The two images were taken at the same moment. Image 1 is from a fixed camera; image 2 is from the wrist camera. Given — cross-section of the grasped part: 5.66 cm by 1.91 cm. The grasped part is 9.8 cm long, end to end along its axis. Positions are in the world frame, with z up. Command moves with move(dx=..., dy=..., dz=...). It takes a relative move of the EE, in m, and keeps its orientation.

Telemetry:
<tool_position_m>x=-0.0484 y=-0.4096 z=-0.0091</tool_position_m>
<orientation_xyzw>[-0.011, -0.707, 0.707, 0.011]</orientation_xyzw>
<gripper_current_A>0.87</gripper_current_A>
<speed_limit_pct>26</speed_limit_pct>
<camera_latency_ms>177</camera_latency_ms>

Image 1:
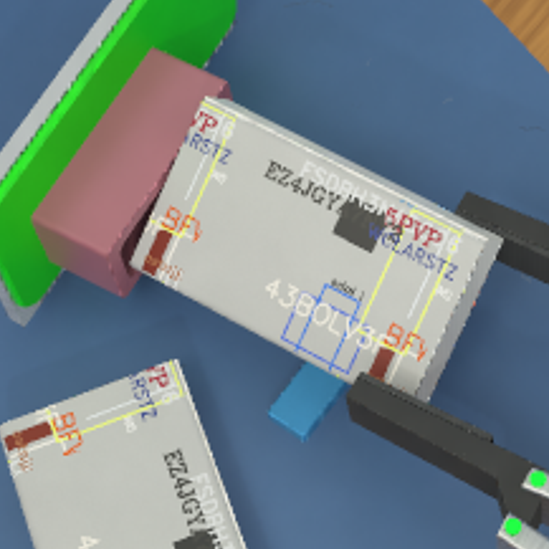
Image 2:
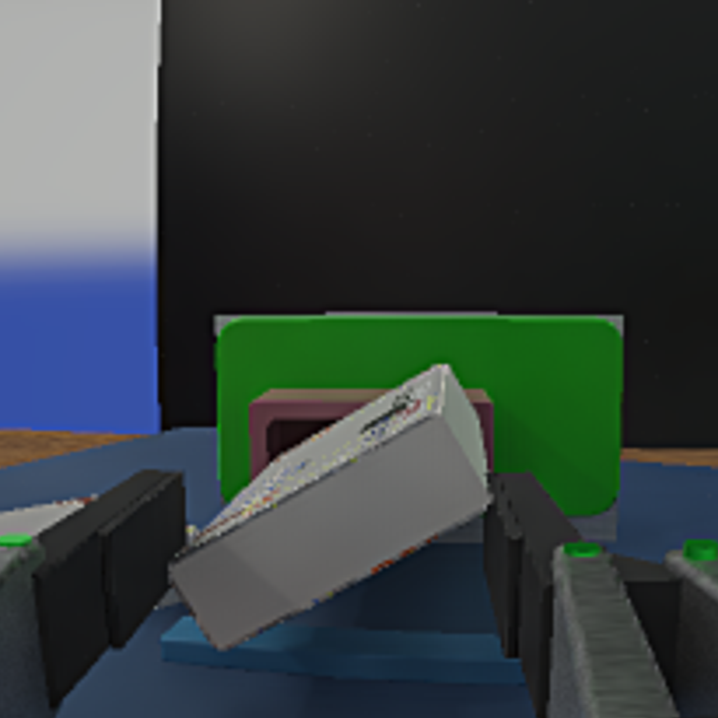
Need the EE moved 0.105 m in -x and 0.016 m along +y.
move(dx=-0.1050, dy=0.0160, dz=0.0000)

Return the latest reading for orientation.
[-0.011, -0.707, 0.707, 0.011]
